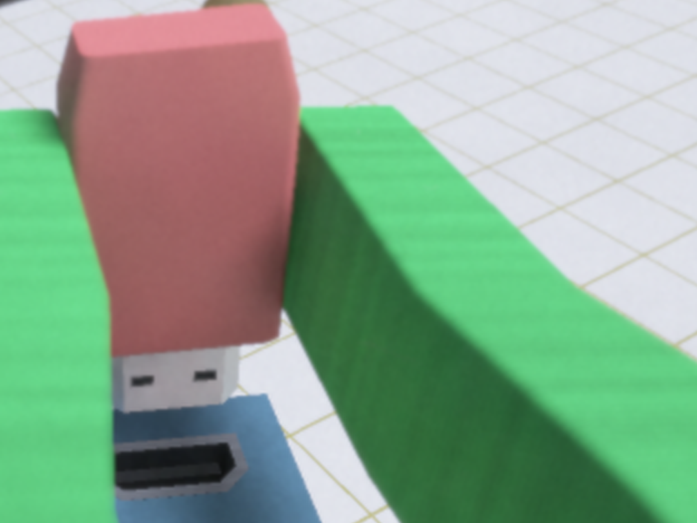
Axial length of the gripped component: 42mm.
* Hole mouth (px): (166, 467)
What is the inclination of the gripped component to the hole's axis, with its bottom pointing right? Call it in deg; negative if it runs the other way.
0
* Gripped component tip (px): (167, 392)
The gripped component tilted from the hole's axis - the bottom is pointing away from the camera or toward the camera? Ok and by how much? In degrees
0 degrees
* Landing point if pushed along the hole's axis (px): (166, 466)
